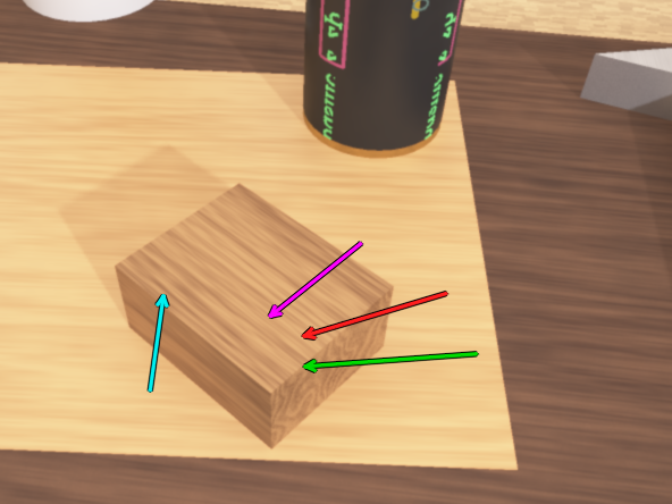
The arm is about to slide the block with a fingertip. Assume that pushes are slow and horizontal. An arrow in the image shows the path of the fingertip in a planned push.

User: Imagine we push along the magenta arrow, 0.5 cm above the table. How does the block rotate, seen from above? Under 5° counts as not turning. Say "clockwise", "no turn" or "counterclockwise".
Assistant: no turn
